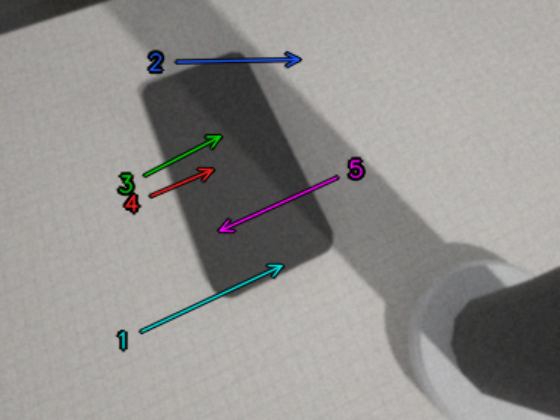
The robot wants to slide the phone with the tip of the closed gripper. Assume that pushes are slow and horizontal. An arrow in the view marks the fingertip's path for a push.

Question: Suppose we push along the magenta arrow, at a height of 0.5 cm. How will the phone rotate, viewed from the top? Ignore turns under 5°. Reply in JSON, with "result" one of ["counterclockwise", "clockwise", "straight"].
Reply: {"result": "clockwise"}
